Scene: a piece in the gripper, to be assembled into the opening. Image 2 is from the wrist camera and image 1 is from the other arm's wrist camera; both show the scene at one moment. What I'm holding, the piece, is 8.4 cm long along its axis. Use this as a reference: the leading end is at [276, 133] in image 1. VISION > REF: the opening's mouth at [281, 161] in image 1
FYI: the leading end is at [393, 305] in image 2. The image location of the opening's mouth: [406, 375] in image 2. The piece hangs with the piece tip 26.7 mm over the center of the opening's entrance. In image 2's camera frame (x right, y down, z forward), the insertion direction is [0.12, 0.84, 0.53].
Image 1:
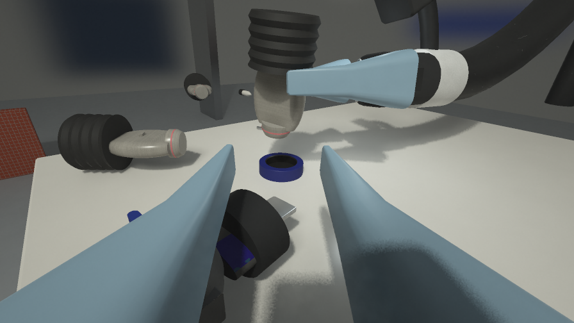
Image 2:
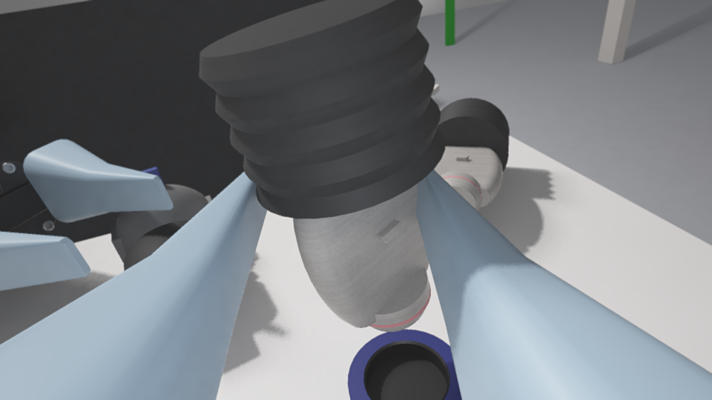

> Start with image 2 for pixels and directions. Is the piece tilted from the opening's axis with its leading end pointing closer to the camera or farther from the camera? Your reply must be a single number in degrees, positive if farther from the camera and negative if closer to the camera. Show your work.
Leading end at [393, 305]
50 mm back along its center line: [349, 164]
If it were straight, that would be at [379, 158]
The difference has a component of 0.9 px closer to the camera
At about 1.87 px/mm, that's 0.9 / 1.87 = 0.5 mm
Its top leans asin(0.5 / 50) = 1° that way, so its leading end points farther from the camera
Final answer: 1
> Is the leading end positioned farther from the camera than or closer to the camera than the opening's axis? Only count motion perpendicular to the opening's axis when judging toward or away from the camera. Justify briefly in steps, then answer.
Image 2: leading end at [393, 305], opening at [406, 375]
Image 1: leading end at [276, 133], opening at [281, 161]
Let g be the gap along the axis, d the offset away from image 2's camera, and s the offset to the right in image 2
s ≈ -1.8 mm
In image 2 it looks 19.8 mm out along the axis: 0.57 g + 0.82 d + 0.01 s = 19.8
In image 1 it looks 22.7 mm out along the axis: 0.91 g - 0.14 d + 0.4 s = 22.7
Solving: g = 26.6 mm, d = 5.7 mm
Final answer: farther
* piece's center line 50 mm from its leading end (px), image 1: [281, 68]
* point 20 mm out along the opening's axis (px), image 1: [281, 139]
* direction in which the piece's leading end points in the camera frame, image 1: [-0.09, 0.83, 0.55]
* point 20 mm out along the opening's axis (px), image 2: [402, 334]
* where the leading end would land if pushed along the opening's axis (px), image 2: [399, 360]
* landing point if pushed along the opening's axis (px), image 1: [275, 162]
